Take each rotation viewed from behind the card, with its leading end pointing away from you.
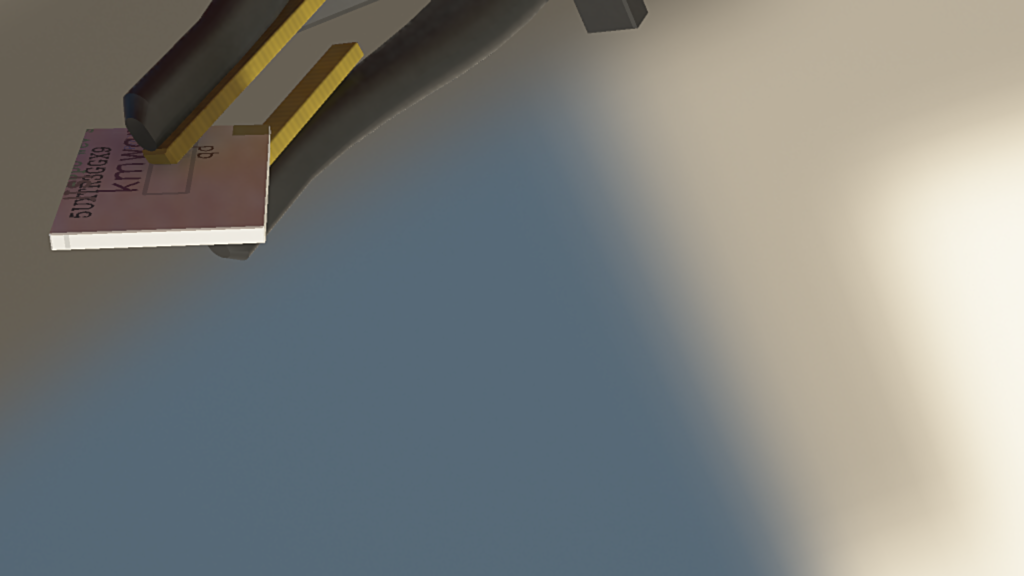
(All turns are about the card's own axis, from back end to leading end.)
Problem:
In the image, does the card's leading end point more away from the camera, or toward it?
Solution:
Toward

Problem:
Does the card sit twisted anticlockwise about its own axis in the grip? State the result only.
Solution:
Yes
